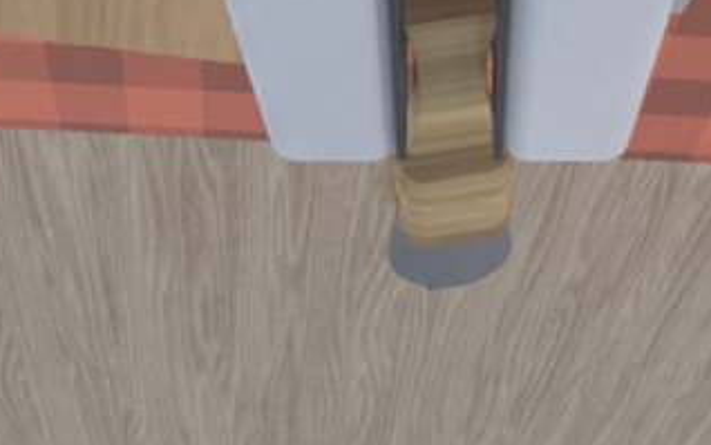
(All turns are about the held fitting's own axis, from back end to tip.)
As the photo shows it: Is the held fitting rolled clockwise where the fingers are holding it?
No

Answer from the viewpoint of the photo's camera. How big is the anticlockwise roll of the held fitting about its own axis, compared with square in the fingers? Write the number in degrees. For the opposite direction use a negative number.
10
